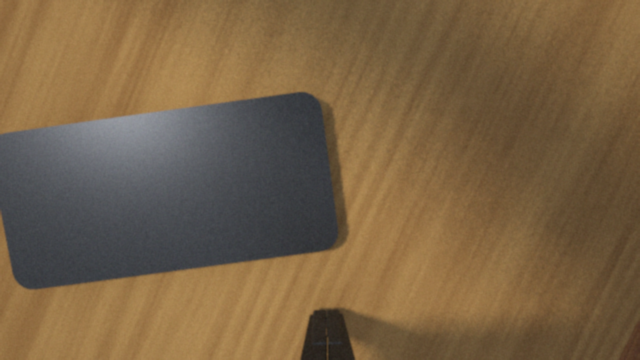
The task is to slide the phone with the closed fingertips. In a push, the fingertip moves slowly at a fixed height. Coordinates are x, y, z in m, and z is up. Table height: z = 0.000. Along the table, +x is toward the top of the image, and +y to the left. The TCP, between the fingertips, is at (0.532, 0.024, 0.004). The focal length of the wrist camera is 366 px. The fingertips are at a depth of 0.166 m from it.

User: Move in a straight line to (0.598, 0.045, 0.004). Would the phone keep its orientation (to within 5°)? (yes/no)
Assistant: no
